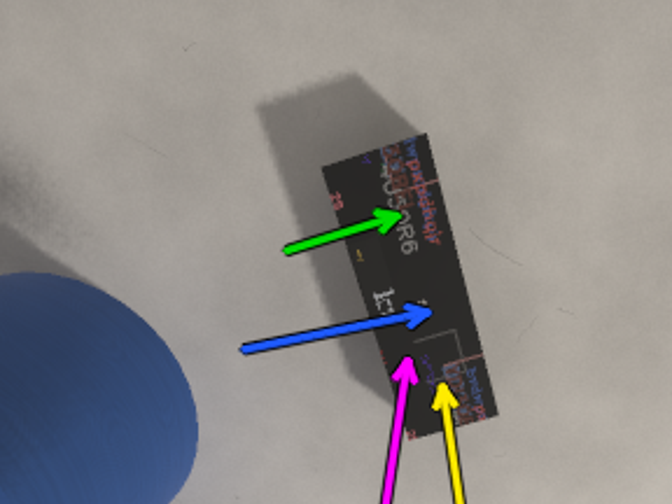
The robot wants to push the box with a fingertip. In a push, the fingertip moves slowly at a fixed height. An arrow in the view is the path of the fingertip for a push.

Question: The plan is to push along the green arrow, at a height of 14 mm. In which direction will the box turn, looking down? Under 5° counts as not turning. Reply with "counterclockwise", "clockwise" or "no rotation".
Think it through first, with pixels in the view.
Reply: The push goes from (287, 250) to (397, 215).
In the view, it goes mostly right.
The center of mass is at (418, 296).
The push's line passes above the center of mass.
Pushing right, above the center of mass, turns it clockwise.
Answer: clockwise
